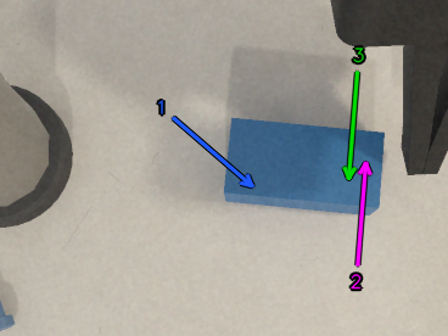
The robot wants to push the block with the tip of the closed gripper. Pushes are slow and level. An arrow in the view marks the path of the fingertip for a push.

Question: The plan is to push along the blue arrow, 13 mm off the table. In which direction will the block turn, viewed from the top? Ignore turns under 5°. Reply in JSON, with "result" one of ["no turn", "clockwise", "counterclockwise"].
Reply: {"result": "counterclockwise"}
